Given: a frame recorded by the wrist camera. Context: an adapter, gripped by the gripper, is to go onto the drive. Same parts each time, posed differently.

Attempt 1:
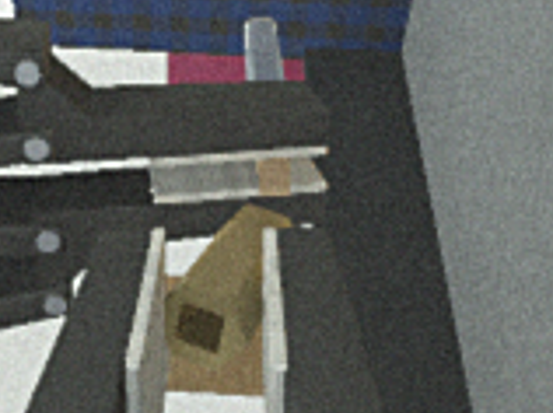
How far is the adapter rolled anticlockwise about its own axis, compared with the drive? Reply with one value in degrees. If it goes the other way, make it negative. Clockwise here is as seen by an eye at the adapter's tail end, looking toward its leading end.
-12

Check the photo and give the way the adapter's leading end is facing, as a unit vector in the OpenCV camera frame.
[0.37, -0.40, 0.84]

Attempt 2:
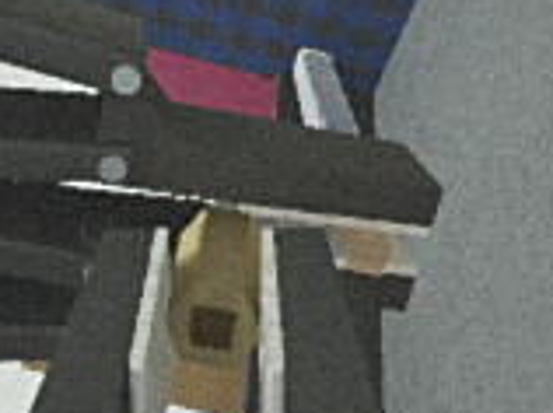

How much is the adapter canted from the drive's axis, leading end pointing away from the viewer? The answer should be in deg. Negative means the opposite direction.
+1

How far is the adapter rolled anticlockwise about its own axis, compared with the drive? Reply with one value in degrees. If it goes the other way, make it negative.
+3

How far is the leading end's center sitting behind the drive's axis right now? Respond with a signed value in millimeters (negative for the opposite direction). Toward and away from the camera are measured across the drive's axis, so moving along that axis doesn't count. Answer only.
-7.3

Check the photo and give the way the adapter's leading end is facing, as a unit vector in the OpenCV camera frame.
[0.09, -0.40, 0.91]

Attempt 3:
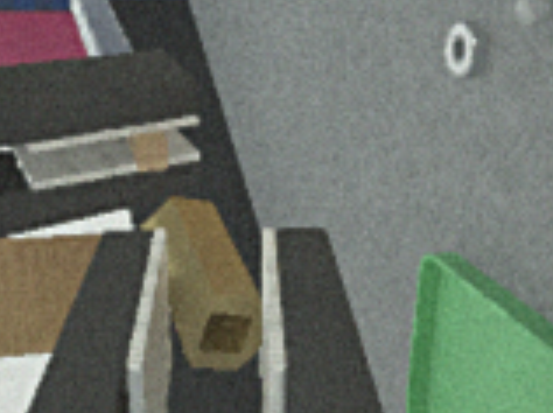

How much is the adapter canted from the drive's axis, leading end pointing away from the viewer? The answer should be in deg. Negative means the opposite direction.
-3

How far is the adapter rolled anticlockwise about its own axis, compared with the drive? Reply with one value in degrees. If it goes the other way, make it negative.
-17

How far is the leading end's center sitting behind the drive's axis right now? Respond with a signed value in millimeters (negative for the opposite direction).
+1.7

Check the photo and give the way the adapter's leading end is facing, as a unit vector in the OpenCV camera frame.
[-0.22, -0.49, 0.84]

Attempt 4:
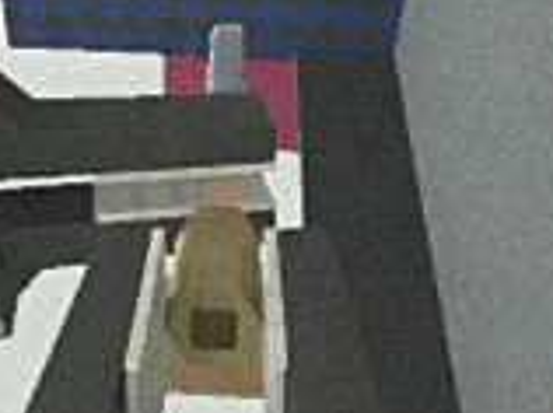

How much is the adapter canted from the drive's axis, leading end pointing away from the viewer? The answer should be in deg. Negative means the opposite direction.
0

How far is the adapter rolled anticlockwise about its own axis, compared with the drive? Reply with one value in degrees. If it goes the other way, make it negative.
0

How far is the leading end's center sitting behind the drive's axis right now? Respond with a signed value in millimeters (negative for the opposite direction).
0.0

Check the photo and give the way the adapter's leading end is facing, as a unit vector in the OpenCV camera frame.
[0.06, -0.41, 0.91]

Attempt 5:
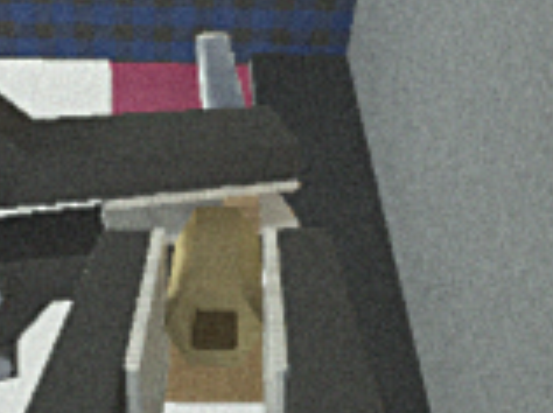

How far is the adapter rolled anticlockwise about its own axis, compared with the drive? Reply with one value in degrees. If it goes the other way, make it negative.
0

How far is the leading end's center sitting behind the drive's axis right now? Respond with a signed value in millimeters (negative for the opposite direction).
0.0

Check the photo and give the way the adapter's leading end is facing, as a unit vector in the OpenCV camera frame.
[0.06, -0.41, 0.91]

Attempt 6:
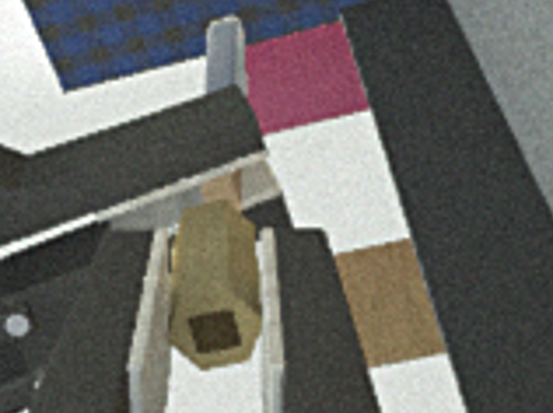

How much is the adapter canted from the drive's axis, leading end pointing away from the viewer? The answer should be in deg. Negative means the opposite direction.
-2

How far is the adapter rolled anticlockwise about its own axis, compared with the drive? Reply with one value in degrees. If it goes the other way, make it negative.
-4

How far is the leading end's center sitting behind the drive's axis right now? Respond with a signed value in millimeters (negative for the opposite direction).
-0.6

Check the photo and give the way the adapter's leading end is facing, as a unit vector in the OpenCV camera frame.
[0.02, -0.46, 0.89]

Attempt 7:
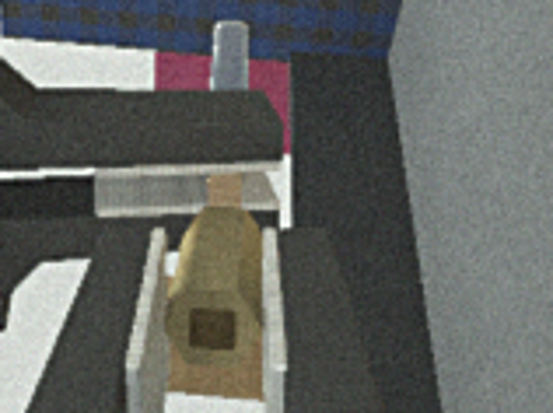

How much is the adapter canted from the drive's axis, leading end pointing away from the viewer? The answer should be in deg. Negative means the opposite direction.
0

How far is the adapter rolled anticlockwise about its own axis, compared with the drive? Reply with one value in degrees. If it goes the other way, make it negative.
+2

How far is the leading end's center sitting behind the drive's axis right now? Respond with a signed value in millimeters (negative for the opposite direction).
+1.6

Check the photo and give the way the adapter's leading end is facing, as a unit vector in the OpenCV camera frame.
[0.10, -0.41, 0.91]

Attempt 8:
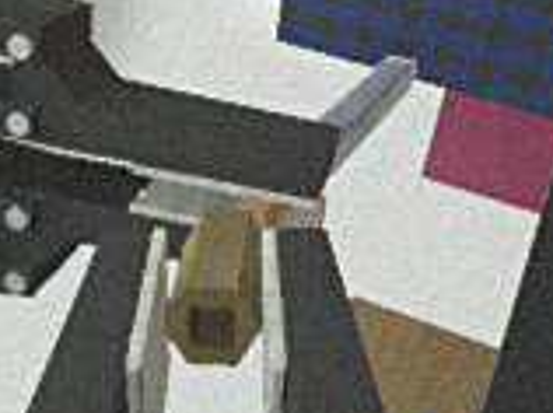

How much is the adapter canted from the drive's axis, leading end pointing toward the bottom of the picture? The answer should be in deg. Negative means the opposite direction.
-1

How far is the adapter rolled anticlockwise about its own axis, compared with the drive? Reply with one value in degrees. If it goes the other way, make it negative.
+8

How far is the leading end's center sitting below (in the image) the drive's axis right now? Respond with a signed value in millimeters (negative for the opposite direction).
0.0

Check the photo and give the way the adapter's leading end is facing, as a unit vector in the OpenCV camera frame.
[0.12, -0.39, 0.91]
